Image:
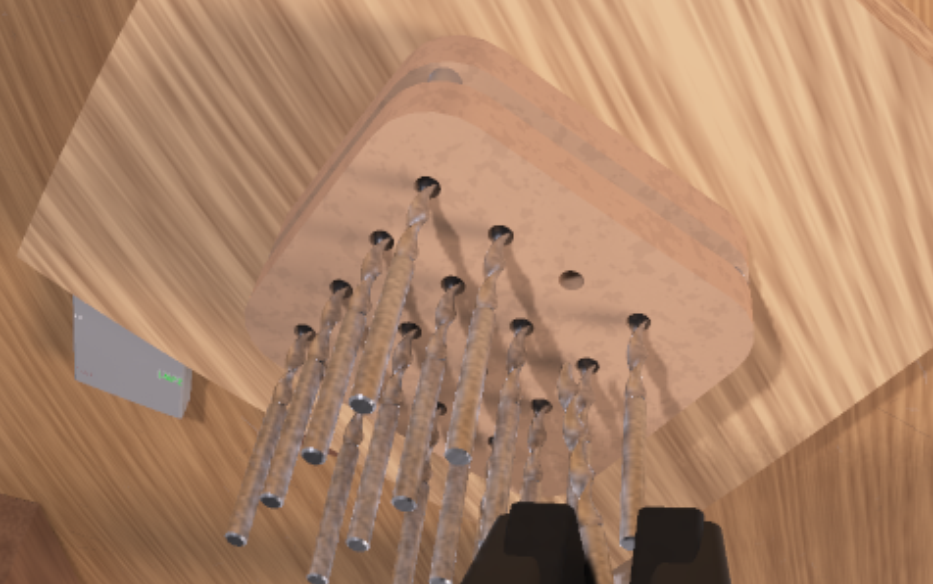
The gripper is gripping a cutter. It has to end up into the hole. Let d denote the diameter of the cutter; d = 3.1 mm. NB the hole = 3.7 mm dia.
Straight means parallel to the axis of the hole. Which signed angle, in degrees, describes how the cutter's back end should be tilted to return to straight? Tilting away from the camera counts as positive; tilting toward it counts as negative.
+8°
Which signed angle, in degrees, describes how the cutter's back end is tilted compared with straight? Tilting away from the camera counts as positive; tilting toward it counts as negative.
-8°
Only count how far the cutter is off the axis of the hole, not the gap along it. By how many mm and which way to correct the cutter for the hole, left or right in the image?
1 mm left
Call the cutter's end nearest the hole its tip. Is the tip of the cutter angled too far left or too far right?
Too far left
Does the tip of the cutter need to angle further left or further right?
Further right
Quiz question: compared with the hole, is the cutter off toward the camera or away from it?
Away from it
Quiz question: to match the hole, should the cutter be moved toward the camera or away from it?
Toward it
